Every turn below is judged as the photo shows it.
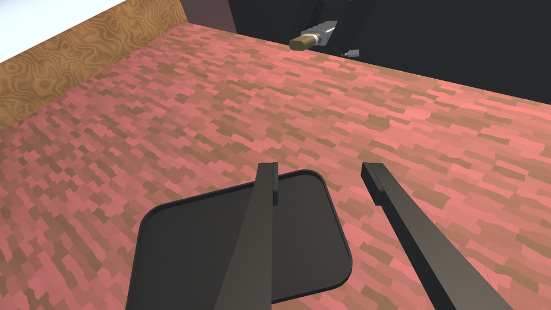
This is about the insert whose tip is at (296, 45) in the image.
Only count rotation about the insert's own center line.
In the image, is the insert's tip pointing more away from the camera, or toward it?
Toward
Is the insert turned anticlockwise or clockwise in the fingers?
Anticlockwise
